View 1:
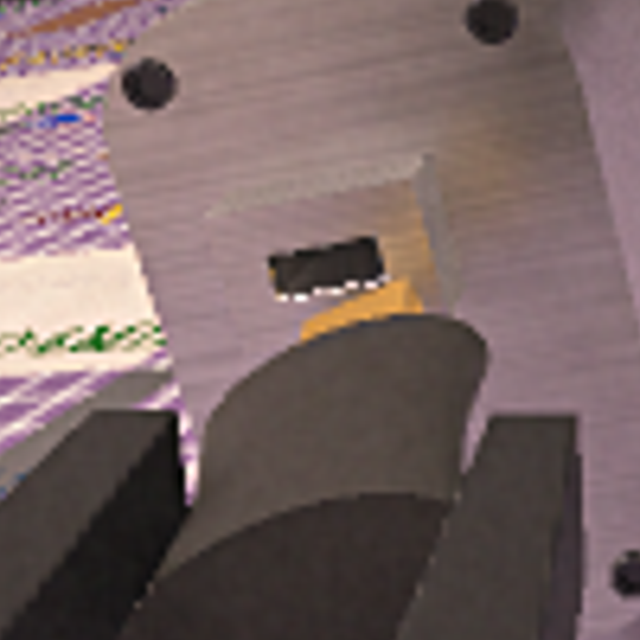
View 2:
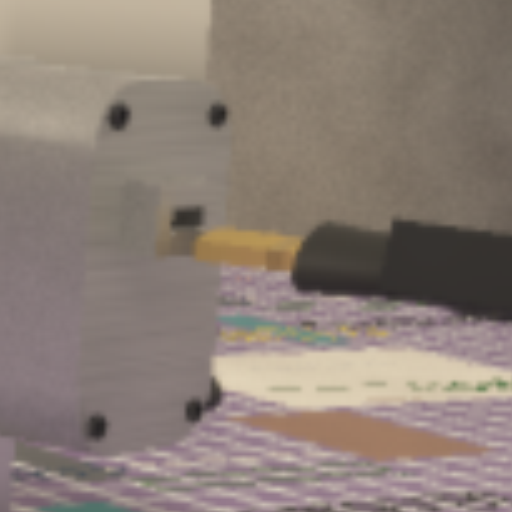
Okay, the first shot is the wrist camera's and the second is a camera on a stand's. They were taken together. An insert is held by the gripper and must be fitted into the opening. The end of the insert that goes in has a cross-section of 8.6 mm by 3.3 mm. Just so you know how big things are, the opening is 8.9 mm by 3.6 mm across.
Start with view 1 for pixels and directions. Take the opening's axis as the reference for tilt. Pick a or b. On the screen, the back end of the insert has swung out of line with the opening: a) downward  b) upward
b
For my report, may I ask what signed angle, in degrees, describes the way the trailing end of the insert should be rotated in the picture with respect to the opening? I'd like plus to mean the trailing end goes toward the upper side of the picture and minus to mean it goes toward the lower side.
-2°
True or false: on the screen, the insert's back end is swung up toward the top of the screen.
True
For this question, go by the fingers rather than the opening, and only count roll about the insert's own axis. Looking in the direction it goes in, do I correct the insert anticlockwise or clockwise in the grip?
clockwise
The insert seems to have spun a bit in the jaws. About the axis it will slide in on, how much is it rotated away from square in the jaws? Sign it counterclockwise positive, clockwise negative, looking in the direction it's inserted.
22°
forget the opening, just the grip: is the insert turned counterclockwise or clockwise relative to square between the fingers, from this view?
counterclockwise
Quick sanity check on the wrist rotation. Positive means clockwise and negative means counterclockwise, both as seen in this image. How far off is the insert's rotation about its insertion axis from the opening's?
-11°
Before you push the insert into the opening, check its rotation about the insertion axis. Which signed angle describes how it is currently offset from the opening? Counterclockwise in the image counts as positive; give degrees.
+11°
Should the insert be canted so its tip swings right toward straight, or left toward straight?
Right
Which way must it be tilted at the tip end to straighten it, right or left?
right
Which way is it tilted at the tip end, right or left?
left
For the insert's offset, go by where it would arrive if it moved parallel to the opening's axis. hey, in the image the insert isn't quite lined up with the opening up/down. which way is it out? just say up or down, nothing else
down
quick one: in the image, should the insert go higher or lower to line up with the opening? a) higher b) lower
a
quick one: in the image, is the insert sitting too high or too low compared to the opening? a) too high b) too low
b
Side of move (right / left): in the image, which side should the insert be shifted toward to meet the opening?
Left
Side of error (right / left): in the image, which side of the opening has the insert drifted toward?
Right
